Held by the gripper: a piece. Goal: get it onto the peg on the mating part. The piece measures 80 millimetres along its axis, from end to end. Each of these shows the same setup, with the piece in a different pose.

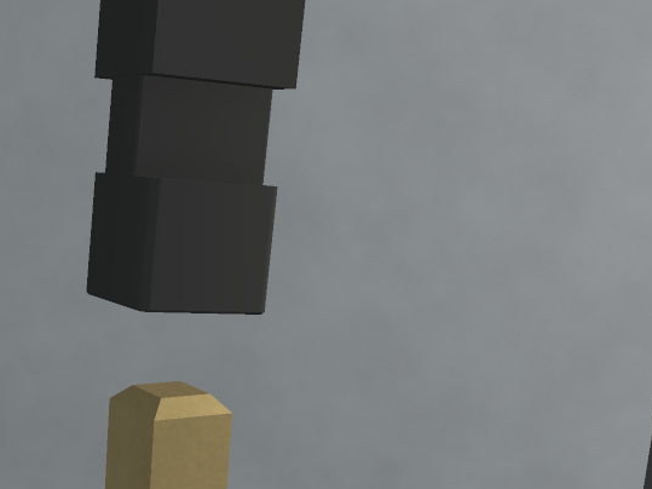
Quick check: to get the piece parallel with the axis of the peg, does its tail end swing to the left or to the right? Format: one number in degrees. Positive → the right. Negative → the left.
-2
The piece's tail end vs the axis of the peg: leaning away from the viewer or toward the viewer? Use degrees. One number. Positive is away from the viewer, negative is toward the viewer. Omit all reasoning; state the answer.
3
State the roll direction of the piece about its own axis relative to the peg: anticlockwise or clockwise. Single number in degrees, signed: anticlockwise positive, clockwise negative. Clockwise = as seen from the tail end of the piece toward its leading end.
-5
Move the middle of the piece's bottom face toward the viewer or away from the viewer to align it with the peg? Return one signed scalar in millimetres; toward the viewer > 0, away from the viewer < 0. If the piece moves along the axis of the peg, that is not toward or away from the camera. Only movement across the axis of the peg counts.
2.7
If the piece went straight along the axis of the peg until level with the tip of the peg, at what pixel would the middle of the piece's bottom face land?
(168, 383)
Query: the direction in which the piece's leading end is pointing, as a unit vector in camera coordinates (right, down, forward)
[-0.07, 0.98, 0.18]

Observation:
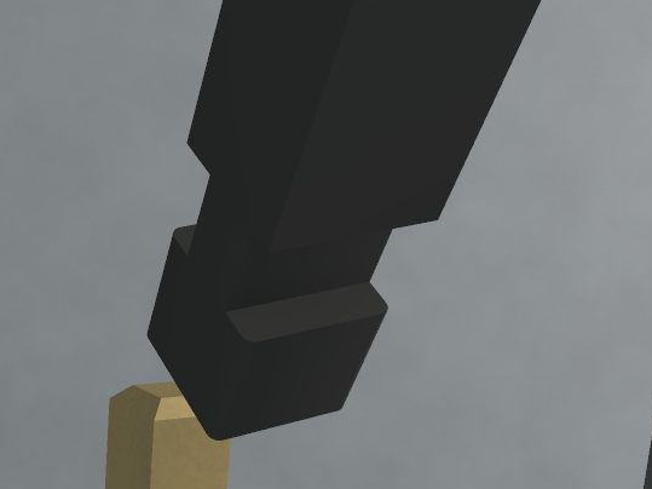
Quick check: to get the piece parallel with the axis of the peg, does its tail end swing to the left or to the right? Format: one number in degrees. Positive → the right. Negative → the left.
-10
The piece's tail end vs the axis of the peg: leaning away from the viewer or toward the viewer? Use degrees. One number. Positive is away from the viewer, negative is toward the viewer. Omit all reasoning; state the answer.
-33
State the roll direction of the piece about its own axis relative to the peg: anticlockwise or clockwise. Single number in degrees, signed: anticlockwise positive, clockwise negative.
0
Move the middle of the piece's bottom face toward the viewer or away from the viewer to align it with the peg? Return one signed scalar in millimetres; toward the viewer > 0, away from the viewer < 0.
-12.1
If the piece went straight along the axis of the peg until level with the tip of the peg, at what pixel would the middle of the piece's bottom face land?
(239, 420)
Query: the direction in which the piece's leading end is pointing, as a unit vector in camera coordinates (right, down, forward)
[-0.14, 0.67, 0.73]

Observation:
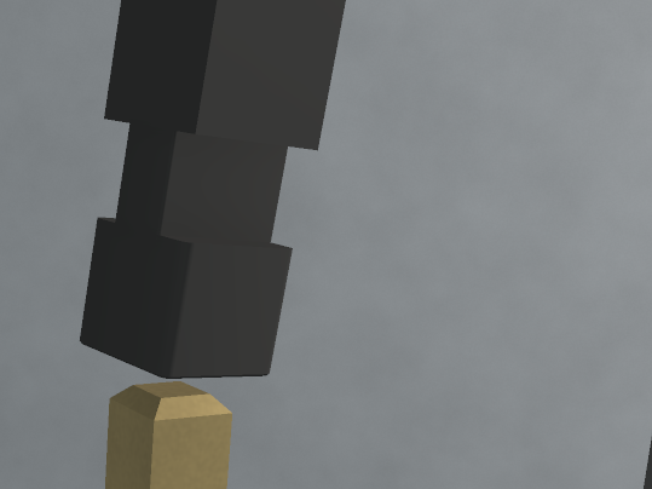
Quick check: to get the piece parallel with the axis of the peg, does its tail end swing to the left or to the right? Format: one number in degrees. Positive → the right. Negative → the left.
-6
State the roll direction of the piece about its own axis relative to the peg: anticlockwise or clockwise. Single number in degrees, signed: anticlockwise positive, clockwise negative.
9
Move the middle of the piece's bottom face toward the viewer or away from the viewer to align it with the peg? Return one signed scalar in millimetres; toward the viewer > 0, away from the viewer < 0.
-3.2
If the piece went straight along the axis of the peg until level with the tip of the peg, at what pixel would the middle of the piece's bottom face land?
(171, 395)
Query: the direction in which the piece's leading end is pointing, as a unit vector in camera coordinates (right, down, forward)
[-0.14, 0.96, 0.23]

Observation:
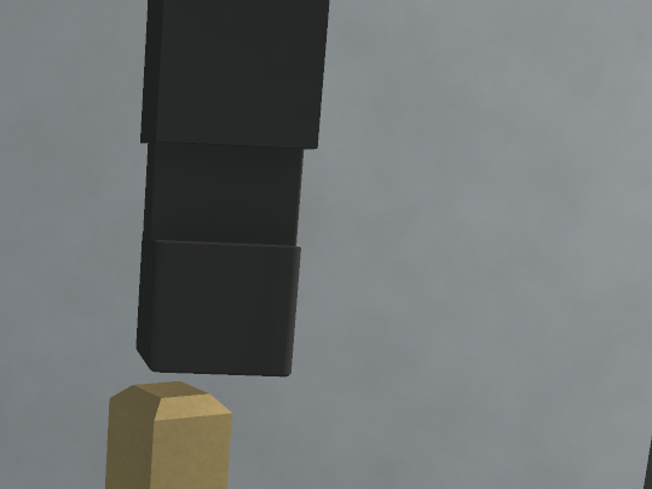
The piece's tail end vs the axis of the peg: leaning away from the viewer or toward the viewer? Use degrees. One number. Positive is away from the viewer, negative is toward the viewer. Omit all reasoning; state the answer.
3
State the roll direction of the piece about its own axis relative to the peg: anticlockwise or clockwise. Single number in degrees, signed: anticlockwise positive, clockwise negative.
-24
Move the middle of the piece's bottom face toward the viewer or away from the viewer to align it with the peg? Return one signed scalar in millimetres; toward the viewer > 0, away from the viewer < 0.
2.9
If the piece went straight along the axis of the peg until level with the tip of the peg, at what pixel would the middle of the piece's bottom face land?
(208, 386)
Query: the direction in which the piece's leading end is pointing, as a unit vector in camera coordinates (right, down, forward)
[-0.05, 0.98, 0.18]

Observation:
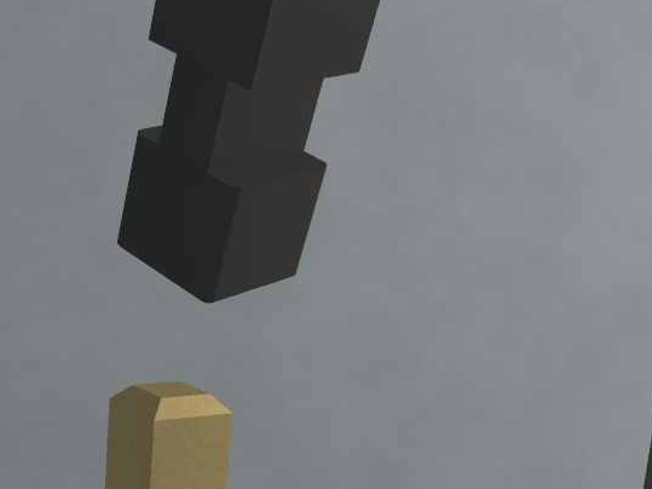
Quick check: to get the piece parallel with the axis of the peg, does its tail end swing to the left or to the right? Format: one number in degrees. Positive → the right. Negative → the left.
-8
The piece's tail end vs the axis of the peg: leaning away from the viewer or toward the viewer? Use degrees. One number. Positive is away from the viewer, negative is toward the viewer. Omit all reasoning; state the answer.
-20
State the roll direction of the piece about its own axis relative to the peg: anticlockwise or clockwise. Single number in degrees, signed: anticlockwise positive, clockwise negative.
15
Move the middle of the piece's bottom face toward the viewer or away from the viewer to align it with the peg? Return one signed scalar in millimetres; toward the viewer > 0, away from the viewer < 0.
8.0
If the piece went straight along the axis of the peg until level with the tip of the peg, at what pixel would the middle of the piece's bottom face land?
(198, 375)
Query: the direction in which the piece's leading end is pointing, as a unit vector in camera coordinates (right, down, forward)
[-0.15, 0.82, 0.55]

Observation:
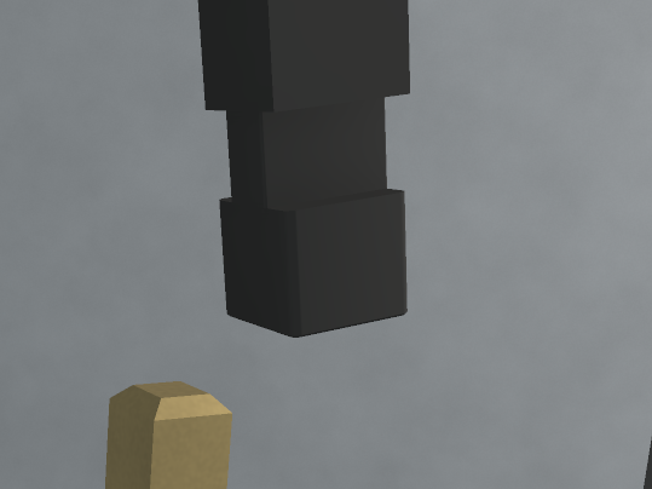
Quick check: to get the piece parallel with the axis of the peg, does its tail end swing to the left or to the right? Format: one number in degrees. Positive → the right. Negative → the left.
8
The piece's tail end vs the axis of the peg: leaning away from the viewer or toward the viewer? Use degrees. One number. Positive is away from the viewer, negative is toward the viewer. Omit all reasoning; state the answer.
-4
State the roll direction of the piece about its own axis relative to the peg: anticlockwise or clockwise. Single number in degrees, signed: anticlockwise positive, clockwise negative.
-4
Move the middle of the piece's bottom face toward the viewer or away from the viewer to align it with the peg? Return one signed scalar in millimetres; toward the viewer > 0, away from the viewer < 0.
9.6
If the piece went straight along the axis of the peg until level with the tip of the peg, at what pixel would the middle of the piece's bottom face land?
(308, 381)
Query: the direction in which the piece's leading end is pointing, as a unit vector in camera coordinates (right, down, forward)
[0.10, 0.96, 0.28]

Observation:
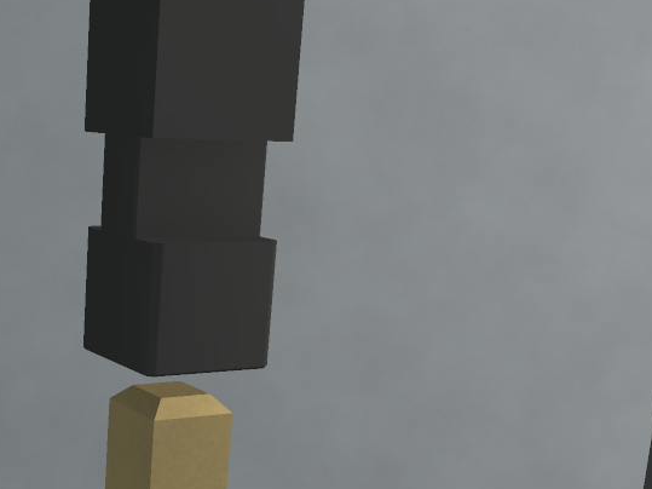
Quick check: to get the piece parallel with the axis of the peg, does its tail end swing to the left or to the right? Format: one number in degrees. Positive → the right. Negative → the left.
0
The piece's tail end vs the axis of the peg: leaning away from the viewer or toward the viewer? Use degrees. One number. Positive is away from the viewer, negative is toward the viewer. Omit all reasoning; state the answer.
0
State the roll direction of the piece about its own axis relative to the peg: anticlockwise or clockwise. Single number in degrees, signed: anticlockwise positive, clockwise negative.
0
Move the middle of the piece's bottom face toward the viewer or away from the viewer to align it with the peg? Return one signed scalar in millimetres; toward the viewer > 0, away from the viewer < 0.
0.0
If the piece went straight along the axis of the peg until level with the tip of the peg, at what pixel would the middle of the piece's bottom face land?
(171, 389)
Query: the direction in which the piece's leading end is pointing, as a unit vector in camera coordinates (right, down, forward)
[-0.04, 0.97, 0.23]

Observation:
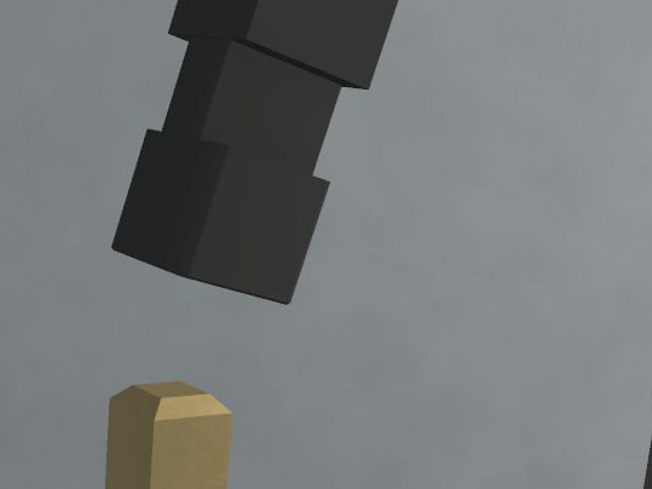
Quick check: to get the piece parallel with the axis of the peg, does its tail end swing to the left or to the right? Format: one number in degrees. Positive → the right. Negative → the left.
-14
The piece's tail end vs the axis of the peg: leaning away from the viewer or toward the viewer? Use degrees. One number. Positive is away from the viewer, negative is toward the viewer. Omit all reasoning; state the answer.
5
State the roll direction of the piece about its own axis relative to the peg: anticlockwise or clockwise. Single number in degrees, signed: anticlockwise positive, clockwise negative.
1
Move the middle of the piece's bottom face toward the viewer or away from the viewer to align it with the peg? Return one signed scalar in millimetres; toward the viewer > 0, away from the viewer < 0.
1.6
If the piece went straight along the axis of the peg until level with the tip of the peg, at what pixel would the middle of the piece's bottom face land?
(191, 387)
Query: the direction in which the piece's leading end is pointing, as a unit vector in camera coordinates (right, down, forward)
[-0.29, 0.94, 0.16]
